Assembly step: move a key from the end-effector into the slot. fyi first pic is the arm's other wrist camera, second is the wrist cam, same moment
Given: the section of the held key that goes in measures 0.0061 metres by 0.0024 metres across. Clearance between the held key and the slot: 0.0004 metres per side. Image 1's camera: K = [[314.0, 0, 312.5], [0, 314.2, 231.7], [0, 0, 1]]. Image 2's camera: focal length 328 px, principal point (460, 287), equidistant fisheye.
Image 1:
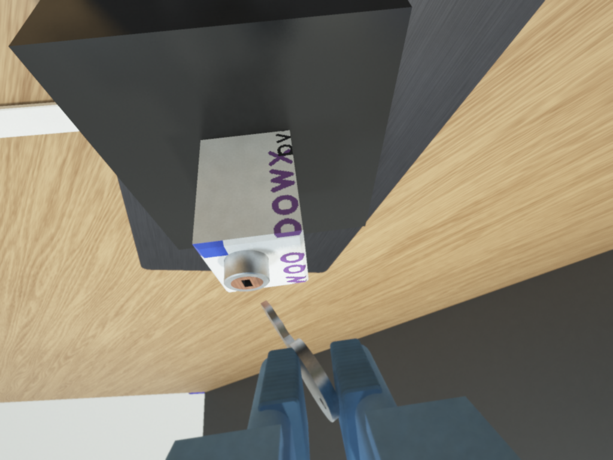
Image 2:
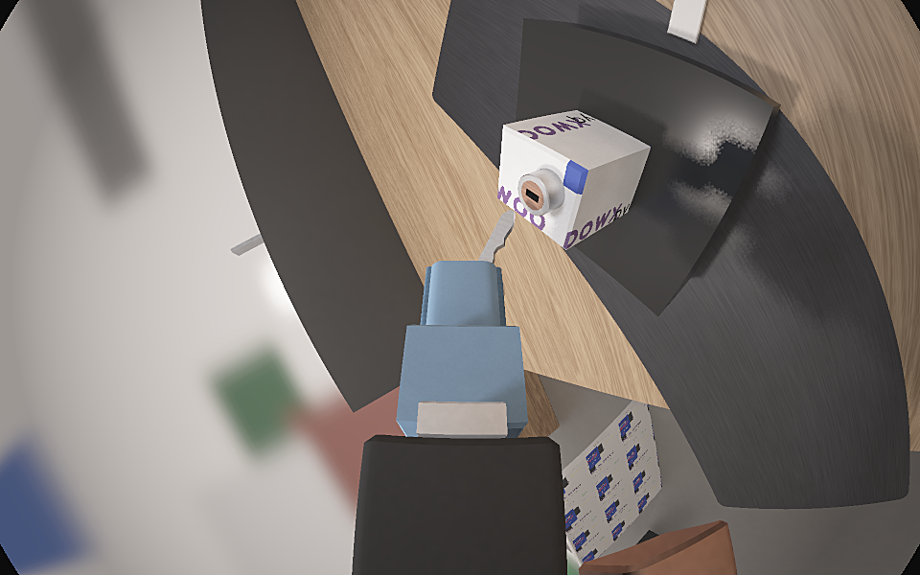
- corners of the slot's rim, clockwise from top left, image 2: (526, 188), (539, 196), (537, 203), (525, 194)
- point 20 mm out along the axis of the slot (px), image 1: (248, 337)
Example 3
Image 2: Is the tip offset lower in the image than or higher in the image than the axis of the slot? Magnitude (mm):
2.8 mm lower
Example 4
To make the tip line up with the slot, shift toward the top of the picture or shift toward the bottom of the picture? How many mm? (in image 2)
2.8 mm up
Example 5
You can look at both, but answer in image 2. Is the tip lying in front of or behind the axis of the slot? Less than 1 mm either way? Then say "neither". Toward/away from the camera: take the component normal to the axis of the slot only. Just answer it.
behind
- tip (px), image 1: (263, 303)
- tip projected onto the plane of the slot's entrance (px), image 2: (527, 205)
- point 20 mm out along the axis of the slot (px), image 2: (492, 212)
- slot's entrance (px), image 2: (532, 195)
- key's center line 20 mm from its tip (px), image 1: (289, 341)
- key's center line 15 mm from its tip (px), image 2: (495, 244)
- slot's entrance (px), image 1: (247, 283)
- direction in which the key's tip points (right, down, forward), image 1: [-0.53, -0.46, 0.72]
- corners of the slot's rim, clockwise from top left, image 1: (240, 280), (249, 279), (253, 286), (244, 287)
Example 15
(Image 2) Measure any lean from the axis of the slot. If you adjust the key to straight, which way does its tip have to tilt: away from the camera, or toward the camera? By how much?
Away from the camera, 4 degrees
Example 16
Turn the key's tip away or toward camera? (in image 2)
away
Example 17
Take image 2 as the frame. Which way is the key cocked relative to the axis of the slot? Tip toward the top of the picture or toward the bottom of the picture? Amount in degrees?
34° up
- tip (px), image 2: (512, 212)
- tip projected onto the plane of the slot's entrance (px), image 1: (262, 282)
